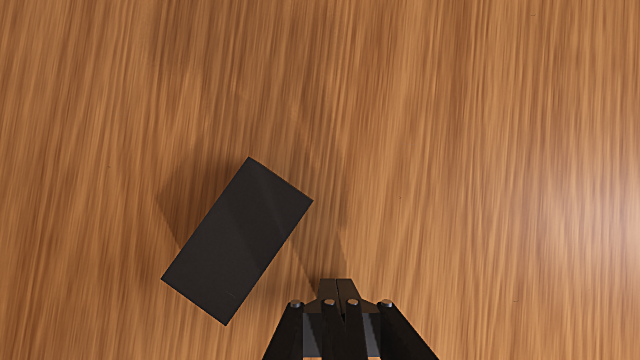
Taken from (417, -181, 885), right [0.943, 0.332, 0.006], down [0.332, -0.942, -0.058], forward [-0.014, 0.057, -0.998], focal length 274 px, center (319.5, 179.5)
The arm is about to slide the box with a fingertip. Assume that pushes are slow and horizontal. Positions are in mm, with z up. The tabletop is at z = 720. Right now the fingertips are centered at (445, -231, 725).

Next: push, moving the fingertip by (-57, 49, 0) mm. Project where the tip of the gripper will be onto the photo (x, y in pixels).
(270, 181)

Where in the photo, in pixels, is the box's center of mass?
(244, 235)

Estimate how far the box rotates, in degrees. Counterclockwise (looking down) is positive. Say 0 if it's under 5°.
48

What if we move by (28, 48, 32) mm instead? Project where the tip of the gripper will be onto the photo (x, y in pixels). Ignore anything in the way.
(432, 241)
